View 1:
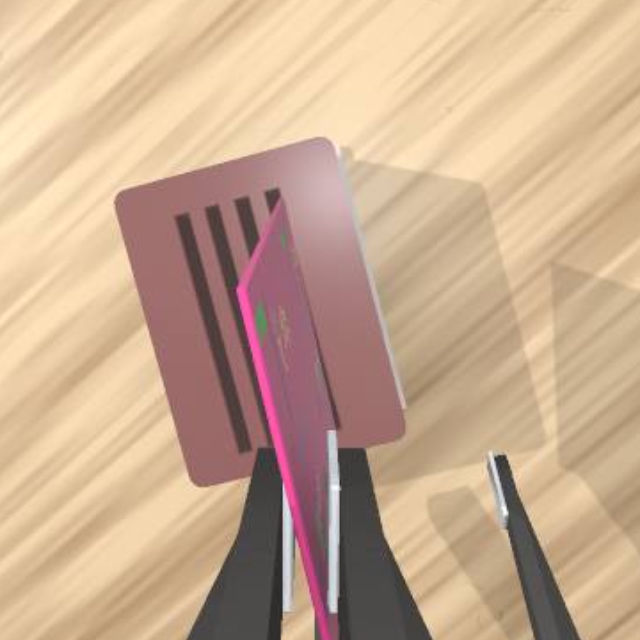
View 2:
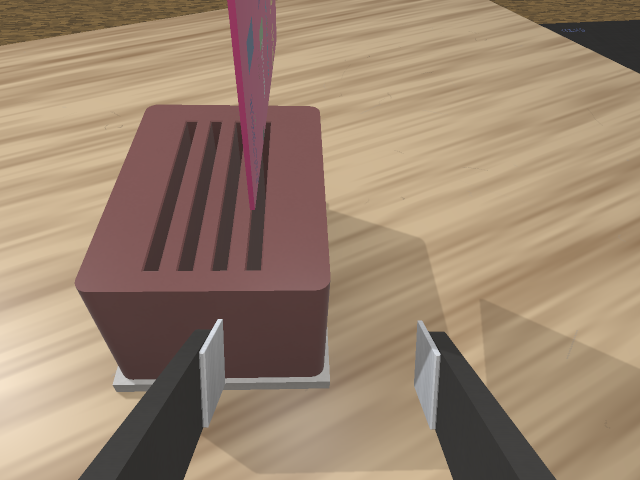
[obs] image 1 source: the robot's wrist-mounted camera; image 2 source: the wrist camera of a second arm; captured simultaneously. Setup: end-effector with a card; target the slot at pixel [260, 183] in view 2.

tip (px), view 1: (311, 331)
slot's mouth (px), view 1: (303, 311)
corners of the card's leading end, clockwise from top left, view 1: (280, 205), (285, 204), (340, 448), (336, 449)
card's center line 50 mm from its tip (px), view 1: (310, 424)
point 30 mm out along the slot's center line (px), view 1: (293, 326)
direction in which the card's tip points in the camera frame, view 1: [0.00, -0.21, 0.98]
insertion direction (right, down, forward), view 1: [0.06, -0.07, 1.00]
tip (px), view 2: (265, 112)
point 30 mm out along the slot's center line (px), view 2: (252, 68)
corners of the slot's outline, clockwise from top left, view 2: (260, 121), (270, 121), (260, 269), (246, 269)
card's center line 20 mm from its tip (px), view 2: (260, 22)
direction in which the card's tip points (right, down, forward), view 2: [-0.05, 0.58, 0.81]
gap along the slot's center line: 21.5 mm
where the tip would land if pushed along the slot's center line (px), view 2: (269, 189)
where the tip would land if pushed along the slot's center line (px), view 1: (316, 319)
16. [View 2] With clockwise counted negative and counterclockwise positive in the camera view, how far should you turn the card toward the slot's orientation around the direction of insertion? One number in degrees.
+2.7°
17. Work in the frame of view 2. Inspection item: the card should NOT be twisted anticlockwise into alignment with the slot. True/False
False
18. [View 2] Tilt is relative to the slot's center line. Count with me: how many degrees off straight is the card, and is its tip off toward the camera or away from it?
8.5 degrees, away from the camera.
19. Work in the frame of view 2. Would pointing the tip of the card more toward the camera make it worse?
No
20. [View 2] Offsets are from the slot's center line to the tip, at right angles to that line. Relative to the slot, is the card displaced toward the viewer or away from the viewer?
Toward the viewer
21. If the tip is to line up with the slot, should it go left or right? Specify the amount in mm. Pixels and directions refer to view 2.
left, 2.2 mm
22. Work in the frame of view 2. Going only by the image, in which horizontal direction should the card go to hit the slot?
Leftward
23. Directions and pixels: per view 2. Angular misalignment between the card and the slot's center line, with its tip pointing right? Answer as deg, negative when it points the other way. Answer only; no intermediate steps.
-0.1
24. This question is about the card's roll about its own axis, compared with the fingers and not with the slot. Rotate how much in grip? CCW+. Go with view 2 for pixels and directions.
-12.8°
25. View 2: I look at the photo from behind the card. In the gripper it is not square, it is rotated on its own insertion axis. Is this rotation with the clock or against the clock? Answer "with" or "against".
against
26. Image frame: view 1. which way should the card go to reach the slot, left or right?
left
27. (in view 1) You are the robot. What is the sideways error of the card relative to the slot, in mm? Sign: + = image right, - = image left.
+2.9 mm
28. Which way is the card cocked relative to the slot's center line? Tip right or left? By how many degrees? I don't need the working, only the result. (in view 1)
left, 3.0°
